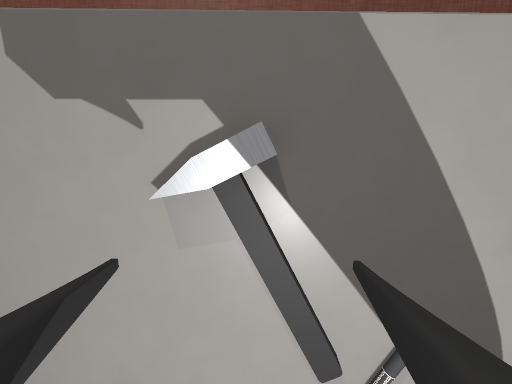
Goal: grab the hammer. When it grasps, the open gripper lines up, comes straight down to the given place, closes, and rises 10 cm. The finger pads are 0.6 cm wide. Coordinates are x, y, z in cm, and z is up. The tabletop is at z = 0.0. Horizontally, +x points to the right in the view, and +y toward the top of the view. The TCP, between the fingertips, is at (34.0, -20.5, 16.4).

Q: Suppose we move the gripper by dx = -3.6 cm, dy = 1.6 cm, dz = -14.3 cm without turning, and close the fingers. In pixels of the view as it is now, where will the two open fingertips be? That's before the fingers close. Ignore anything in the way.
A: (151, 174) and (265, 175)

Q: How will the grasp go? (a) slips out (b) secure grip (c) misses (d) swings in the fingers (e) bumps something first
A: a
